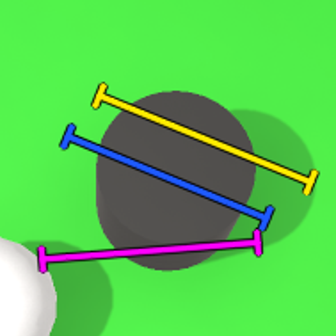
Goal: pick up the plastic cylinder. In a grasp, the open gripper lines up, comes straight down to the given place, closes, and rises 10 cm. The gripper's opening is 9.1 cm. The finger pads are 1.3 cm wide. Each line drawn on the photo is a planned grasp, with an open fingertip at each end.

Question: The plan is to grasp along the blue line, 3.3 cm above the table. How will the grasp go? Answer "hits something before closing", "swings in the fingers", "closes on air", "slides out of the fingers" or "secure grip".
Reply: secure grip
